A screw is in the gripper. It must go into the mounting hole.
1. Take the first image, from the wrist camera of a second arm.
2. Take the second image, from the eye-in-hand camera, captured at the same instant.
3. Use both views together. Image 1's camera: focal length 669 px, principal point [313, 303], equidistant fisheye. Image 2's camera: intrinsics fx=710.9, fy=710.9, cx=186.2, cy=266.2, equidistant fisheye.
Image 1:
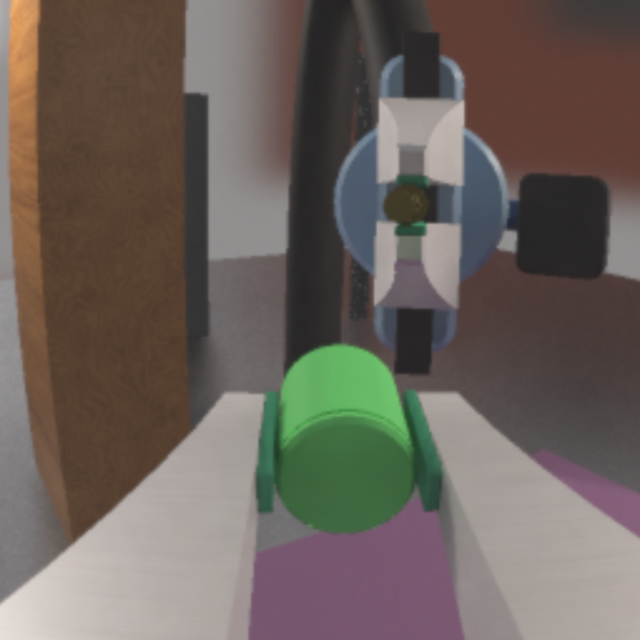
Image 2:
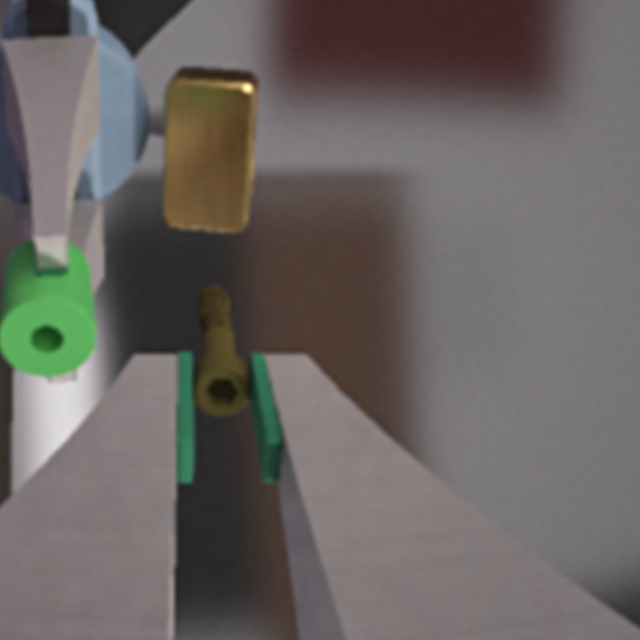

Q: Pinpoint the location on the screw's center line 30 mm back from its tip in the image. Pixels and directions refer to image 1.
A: [406, 205]

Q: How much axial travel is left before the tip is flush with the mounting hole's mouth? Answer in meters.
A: 0.0044 m

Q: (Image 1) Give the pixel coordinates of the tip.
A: [399, 206]

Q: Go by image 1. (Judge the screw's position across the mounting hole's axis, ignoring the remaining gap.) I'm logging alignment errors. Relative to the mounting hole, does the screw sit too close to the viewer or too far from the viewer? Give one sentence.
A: It sits too close to the viewer.

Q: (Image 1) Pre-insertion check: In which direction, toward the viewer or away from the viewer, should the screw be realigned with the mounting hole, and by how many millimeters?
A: Away from the viewer, 30.2 mm

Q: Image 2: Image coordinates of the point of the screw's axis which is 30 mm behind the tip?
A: [219, 367]

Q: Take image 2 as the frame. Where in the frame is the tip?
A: [213, 299]

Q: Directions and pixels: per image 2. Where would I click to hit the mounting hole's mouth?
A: [46, 339]

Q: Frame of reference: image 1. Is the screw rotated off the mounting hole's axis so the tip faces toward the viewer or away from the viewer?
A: Toward

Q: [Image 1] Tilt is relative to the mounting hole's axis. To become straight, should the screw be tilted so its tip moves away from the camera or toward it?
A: It should be tilted so its tip moves away from the camera.

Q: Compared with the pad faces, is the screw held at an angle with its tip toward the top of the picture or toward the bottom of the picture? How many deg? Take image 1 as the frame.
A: 0 deg

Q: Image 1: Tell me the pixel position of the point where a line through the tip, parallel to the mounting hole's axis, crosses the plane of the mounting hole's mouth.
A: [402, 211]

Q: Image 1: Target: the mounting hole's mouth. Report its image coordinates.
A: [338, 397]

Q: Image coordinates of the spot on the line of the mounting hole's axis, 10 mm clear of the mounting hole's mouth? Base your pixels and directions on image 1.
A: [336, 374]

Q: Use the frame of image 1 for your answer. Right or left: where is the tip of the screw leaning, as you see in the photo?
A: left

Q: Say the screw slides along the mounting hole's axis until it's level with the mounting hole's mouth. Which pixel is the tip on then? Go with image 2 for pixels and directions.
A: [209, 288]

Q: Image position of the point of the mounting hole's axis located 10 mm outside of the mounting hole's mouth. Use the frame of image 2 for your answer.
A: [47, 368]
